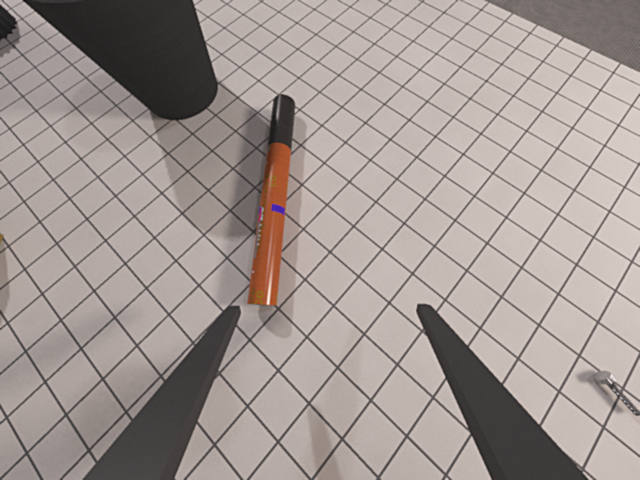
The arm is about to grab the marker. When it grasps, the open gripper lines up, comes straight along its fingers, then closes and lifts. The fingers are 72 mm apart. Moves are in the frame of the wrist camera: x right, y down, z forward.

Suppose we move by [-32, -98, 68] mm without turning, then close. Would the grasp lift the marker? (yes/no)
yes
